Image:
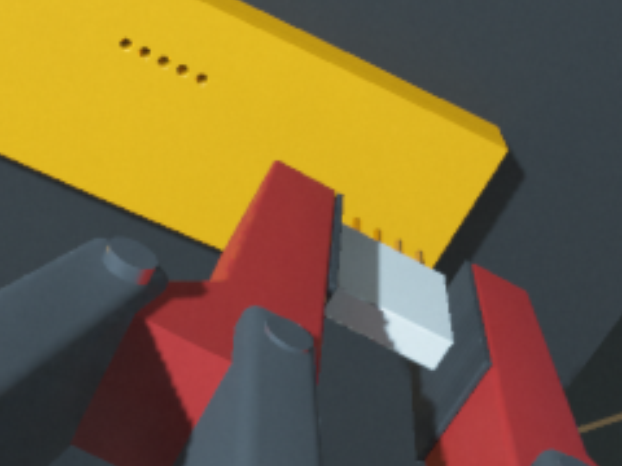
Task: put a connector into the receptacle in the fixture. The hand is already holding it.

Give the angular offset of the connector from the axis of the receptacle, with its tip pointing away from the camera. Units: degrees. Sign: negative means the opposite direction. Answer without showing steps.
6

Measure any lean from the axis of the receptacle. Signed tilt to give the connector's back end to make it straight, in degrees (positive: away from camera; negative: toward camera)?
+6°

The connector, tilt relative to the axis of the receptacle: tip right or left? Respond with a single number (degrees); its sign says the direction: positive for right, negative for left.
5

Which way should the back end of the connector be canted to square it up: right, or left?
It should be canted right.

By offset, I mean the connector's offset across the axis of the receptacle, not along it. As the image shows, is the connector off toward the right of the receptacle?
Yes

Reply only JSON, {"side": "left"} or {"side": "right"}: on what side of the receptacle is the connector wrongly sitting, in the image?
{"side": "right"}

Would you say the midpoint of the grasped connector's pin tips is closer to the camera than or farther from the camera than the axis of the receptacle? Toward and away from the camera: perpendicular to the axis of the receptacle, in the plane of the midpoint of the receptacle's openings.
Farther

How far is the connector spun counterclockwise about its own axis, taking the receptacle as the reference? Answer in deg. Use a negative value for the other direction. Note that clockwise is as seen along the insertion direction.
-1

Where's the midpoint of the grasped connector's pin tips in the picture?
(377,232)

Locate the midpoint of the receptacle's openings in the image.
(163,62)

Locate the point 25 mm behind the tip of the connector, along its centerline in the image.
(378,311)

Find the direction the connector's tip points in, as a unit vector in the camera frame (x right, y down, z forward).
[-0.06, -0.38, 0.92]

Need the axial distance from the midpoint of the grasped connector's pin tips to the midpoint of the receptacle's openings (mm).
31.3 mm

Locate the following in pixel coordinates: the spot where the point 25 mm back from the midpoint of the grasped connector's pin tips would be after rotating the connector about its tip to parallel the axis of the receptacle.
(393,328)

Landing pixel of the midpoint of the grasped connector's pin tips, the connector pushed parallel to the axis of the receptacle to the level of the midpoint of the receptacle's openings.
(363,144)

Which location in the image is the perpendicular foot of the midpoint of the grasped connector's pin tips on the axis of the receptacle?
(140,139)
